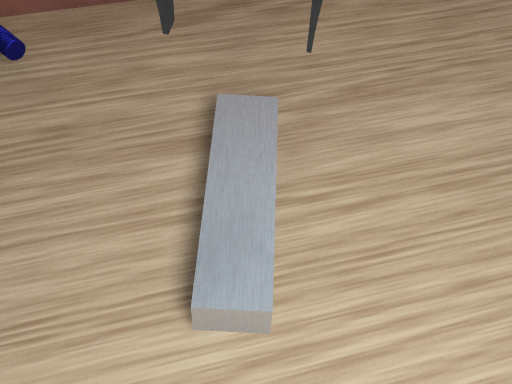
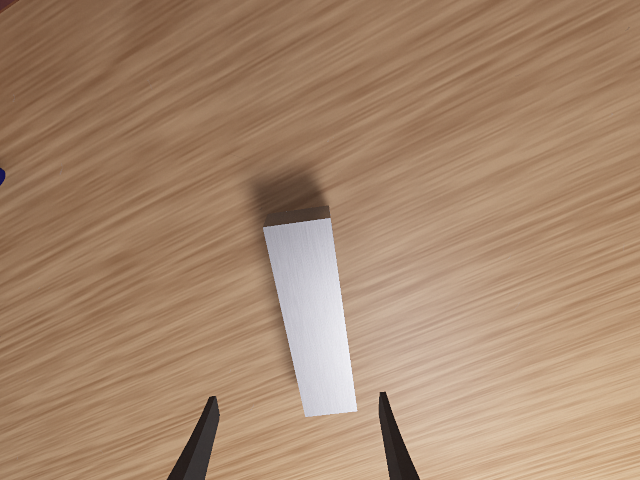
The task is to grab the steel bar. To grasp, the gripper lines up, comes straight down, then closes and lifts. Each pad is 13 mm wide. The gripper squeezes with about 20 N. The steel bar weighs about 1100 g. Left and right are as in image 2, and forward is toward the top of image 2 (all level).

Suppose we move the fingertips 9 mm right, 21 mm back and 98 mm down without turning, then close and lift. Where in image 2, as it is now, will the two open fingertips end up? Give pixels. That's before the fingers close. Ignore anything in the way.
(268, 310) and (365, 307)

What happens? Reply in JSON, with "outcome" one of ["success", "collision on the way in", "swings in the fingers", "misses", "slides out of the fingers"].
{"outcome": "success"}

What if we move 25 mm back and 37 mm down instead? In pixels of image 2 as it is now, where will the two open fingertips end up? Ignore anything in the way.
(240, 382) and (364, 379)

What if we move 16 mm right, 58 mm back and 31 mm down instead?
(271, 434) and (391, 431)

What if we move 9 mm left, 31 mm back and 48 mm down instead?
(229, 375) and (345, 372)

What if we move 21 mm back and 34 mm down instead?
(238, 381) and (365, 378)

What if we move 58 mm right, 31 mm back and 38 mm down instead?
(345, 388) and (466, 385)
